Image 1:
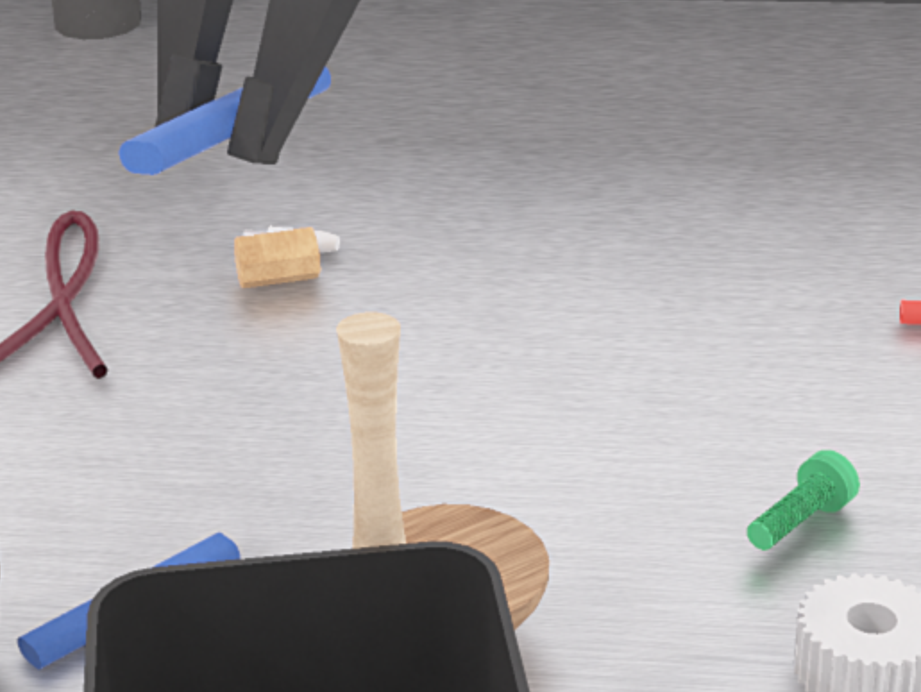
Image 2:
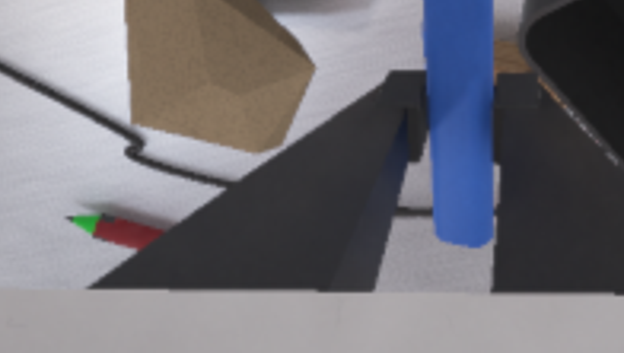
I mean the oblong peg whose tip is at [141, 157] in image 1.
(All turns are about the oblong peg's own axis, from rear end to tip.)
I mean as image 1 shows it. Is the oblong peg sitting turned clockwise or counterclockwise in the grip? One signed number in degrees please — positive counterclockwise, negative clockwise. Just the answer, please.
12.6
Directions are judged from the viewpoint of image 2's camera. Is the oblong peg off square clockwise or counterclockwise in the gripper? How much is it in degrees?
clockwise, 12.6°
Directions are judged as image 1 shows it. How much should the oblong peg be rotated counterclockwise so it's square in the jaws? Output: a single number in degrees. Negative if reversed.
-12.6
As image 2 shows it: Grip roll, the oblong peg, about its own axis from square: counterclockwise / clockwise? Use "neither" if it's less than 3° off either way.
clockwise
